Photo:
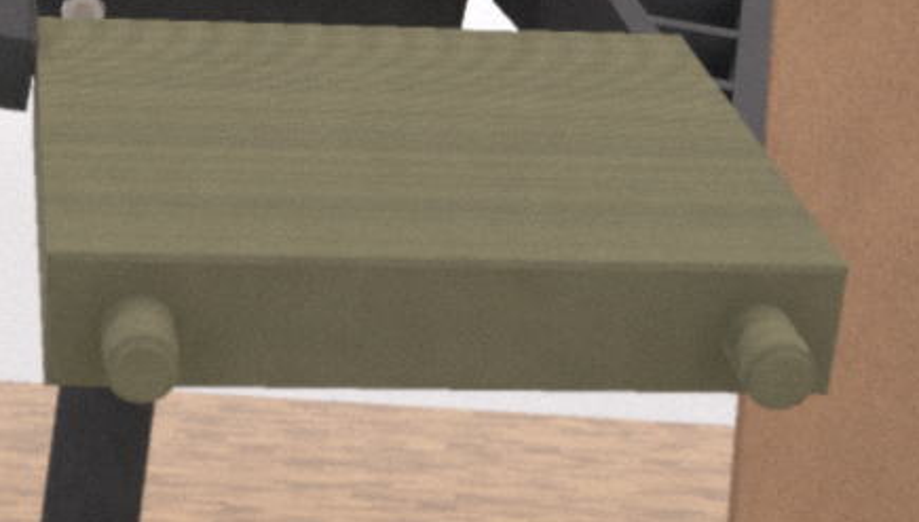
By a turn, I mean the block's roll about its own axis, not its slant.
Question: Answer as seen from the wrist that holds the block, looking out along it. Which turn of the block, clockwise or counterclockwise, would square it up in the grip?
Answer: counterclockwise

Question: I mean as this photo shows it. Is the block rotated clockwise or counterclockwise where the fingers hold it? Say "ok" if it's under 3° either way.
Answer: counterclockwise

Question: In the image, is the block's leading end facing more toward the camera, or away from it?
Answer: toward

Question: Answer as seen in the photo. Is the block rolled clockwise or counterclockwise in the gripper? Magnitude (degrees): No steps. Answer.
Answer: 8° counterclockwise

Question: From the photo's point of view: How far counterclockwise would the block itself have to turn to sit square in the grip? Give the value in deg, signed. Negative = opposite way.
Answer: -8
